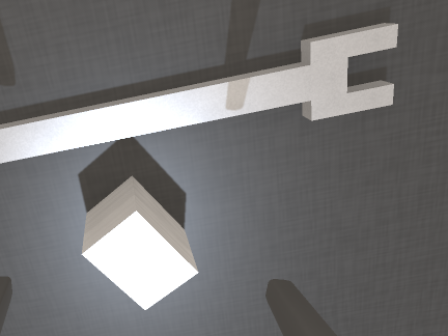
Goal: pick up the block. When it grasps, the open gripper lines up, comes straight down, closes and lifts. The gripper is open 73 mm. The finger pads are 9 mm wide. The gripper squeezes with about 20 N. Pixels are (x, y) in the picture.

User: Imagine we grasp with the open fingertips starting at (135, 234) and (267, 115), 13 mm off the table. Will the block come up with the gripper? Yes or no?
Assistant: No
